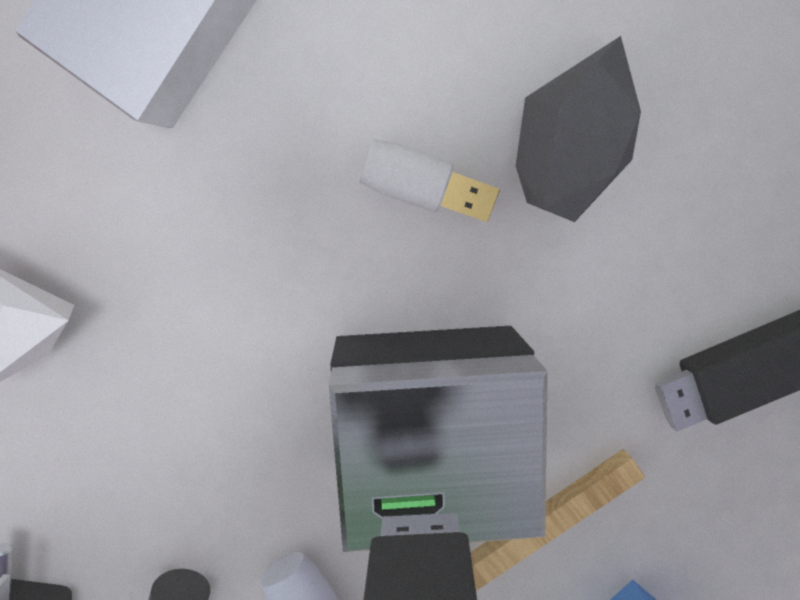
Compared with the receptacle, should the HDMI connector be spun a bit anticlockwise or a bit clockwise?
clockwise
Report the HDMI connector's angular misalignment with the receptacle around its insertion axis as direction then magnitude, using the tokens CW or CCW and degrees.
CCW 2
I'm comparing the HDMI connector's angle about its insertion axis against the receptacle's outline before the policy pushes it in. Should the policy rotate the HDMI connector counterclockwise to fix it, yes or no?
No.
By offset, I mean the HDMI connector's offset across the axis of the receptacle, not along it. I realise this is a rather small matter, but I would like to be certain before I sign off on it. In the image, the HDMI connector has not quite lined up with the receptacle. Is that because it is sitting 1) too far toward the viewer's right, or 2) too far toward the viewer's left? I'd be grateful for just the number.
1
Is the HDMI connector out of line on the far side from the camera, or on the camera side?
On the camera side, 4 mm.
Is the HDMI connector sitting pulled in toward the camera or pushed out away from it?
Pulled in toward the camera, 4 mm.
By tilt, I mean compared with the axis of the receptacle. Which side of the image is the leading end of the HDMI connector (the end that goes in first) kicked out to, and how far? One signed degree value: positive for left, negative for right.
-4°
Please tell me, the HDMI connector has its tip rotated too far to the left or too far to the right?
Too far to the right.
